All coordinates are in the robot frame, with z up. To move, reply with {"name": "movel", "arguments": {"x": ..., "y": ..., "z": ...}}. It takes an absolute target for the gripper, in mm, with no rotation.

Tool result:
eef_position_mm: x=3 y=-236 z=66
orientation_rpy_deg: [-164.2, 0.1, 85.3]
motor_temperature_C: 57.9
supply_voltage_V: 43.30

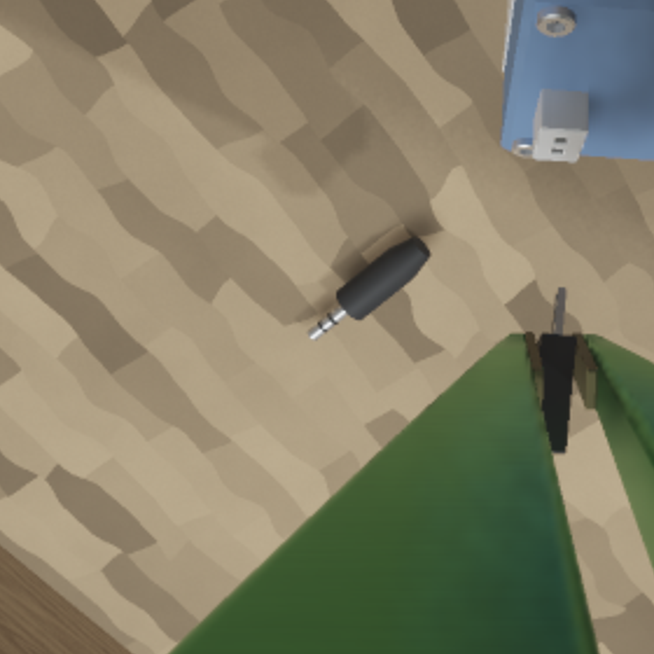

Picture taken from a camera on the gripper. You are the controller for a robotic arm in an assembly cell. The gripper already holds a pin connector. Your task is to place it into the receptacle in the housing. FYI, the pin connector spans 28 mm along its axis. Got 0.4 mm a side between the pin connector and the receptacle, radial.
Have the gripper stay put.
{"name": "movel", "arguments": {"x": 3, "y": -236, "z": 66}}
